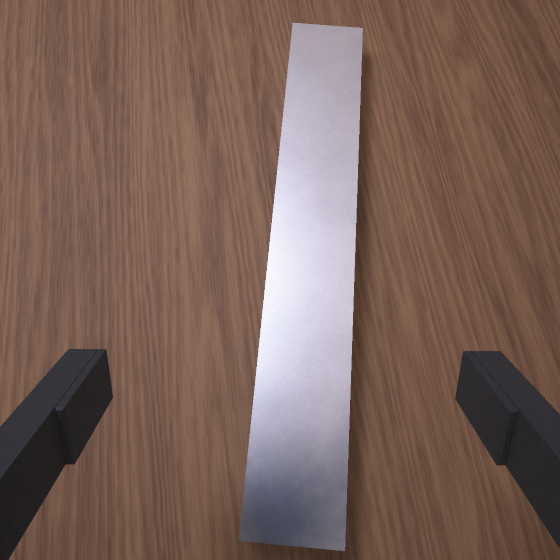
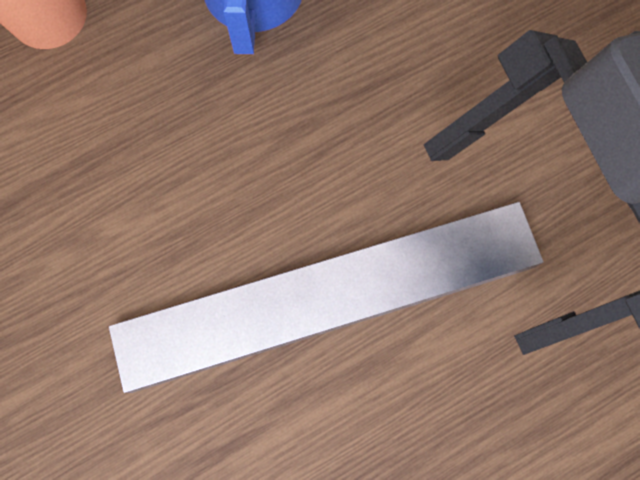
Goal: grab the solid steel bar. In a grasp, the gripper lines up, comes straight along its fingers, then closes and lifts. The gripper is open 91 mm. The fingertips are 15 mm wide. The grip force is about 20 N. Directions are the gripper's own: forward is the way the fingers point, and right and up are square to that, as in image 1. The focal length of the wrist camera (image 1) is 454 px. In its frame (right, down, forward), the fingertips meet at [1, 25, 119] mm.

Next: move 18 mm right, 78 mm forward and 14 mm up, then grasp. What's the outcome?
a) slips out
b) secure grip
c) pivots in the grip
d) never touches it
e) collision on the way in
d

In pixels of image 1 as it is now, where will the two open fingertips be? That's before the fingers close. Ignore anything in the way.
[214, 242] and [434, 243]

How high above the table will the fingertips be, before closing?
28 mm

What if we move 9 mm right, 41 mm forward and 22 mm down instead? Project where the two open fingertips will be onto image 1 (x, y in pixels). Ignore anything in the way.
[180, 365] and [430, 366]

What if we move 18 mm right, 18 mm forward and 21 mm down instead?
[195, 400] and [483, 401]

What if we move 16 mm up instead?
[103, 318] and [467, 320]

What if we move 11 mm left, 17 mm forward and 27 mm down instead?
[104, 418] and [391, 419]

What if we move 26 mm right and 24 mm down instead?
[212, 449] and [536, 449]

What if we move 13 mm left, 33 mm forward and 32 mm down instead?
[116, 401] and [374, 402]
